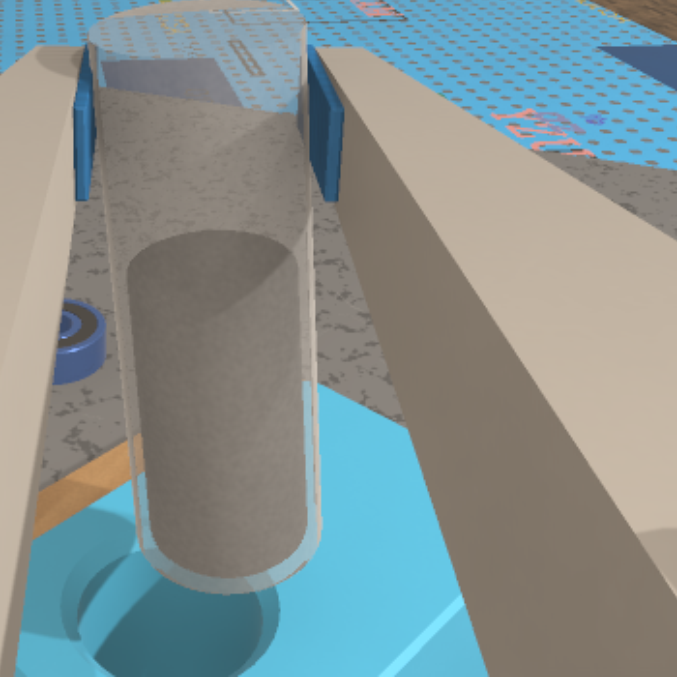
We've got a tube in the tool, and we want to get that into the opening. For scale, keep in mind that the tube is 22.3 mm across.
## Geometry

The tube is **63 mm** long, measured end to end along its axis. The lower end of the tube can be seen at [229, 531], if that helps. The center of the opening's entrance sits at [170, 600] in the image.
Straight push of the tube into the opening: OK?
No. Swing the tube's rear end 5 deg to the right, pivoting on its tip. Move the tube 0.7 cm to the left and 0.1 cm nearer to the camera. Then slide it straight in.
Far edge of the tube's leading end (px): [228, 476]
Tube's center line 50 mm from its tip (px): [203, 147]
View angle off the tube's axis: 49 deg
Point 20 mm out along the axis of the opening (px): [172, 465]
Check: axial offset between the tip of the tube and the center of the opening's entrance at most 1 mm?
No
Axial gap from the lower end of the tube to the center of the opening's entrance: 1.1 cm
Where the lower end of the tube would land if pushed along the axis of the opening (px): [226, 600]
